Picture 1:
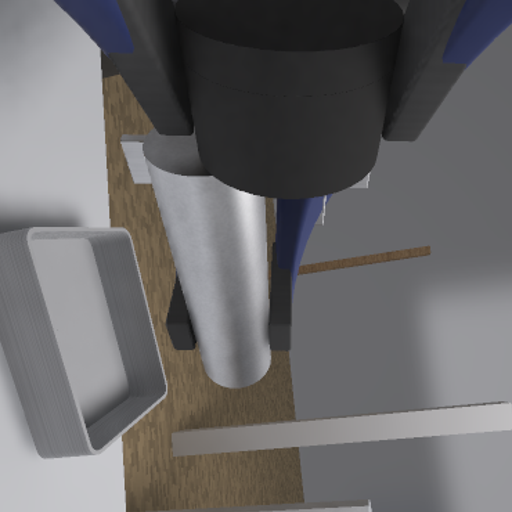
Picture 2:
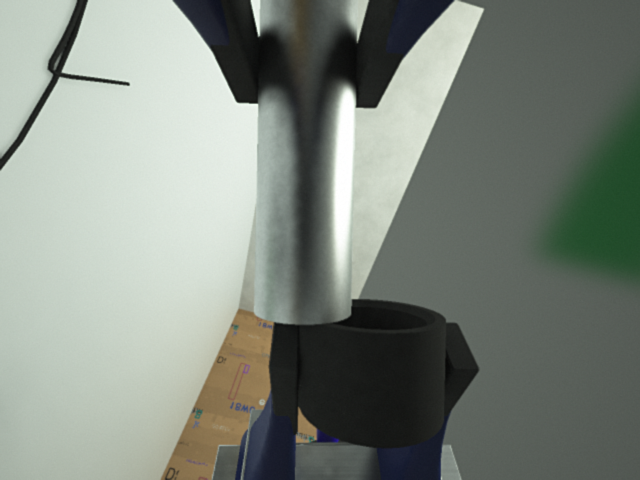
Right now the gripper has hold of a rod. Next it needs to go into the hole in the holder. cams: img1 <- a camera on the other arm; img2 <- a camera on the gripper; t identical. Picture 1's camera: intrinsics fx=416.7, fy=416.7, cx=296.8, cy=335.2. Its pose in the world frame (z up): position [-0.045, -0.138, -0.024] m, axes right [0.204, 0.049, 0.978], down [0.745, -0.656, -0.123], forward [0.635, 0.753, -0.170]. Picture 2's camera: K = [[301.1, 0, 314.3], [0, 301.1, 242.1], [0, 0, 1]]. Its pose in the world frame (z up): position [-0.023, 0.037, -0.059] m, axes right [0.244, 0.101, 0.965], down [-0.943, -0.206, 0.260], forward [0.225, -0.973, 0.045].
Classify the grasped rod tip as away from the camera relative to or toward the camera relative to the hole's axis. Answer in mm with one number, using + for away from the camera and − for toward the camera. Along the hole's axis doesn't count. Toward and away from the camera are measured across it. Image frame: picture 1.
2.8

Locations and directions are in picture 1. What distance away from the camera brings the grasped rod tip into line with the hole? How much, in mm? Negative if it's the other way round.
-2.8
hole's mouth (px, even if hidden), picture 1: [288, 145]
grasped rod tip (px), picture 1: [203, 142]
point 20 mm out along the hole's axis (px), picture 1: [287, 221]
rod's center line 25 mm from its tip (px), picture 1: [217, 234]
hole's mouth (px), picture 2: [369, 312]
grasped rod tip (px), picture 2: [302, 310]
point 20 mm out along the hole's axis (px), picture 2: [371, 238]
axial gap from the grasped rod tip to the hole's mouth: 0.3 mm
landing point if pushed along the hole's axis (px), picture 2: [302, 311]
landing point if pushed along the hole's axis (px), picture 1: [203, 140]

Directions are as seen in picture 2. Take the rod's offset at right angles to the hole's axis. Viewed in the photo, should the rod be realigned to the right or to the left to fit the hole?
Right

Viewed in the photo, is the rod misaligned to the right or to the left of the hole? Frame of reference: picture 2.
Left

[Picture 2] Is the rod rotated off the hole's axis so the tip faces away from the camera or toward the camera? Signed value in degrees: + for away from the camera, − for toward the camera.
0.6
